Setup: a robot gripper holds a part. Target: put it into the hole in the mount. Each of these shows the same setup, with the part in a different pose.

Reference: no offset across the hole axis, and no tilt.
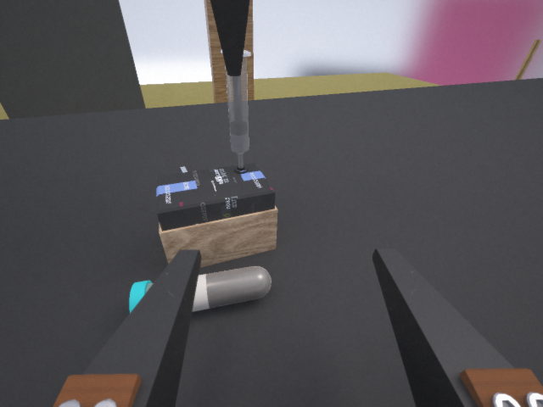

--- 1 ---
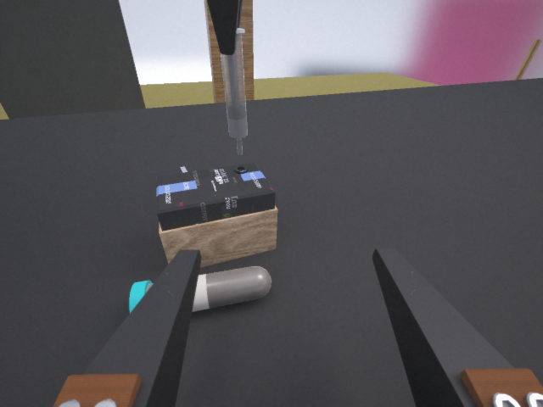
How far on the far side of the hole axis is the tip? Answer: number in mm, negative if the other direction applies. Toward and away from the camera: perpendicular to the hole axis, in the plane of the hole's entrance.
0.0
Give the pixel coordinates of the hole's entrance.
(241,168)
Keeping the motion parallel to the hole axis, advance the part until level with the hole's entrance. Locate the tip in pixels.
(240,168)

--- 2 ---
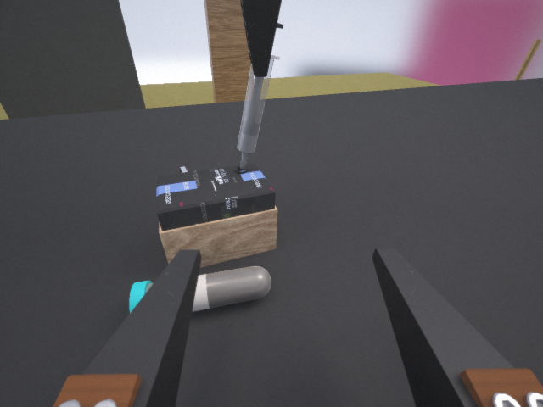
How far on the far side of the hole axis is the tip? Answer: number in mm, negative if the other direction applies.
-3.5
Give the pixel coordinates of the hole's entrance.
(241,168)
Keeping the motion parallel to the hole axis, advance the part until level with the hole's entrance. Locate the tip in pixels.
(242,170)
